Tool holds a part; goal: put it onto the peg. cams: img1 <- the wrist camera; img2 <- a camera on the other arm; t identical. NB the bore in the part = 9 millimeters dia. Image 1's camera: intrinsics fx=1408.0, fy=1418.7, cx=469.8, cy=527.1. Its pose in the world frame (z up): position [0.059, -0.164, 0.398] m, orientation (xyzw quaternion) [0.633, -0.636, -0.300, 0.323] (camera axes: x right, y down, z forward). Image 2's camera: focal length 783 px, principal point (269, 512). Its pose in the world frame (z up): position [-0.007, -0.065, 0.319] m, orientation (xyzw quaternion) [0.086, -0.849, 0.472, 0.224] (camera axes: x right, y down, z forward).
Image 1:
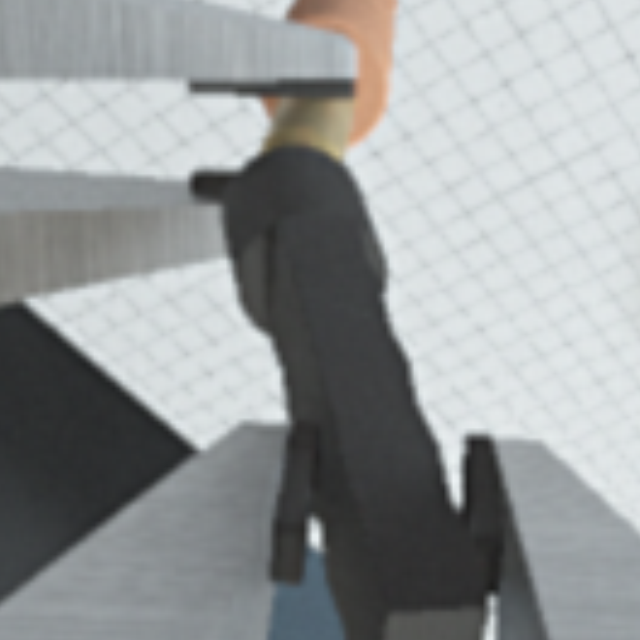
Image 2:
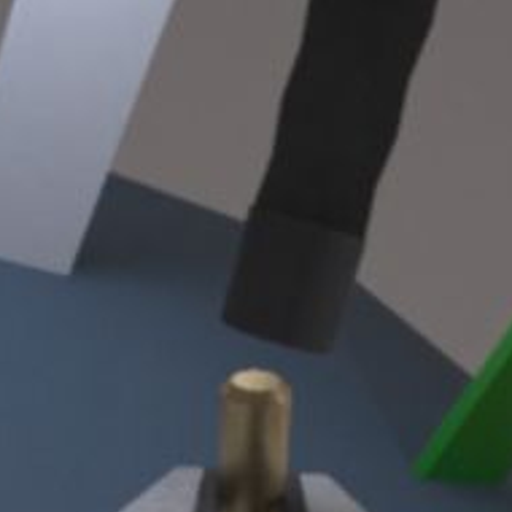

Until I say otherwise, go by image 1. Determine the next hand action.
Tilt the part's back end 15.8 degrees left and 9.4 degrees closer to the camera, pivoting on its leading end. Shift the part 1.9 mm closer to the camera. Then guide it straight on.
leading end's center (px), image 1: (292, 209)
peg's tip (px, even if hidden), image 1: (297, 174)
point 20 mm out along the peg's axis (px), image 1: (279, 234)
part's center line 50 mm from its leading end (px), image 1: (398, 572)
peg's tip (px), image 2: (256, 380)
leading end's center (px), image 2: (275, 336)
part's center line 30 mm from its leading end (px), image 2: (357, 51)
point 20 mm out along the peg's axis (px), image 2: (266, 203)
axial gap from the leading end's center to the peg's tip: 5.5 mm
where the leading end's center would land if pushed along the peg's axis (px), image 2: (273, 381)
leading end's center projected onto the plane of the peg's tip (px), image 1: (296, 194)
